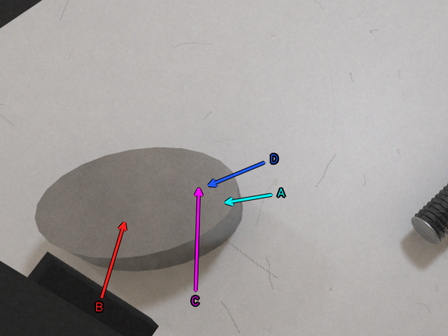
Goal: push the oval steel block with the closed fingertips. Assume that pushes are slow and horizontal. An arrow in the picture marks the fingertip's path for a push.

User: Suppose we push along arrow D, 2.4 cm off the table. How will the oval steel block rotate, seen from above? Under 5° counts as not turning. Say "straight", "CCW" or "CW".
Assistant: straight

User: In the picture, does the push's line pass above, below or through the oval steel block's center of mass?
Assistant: Through it

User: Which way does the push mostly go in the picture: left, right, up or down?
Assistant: left

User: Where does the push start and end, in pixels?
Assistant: From [263, 162] to [209, 185]
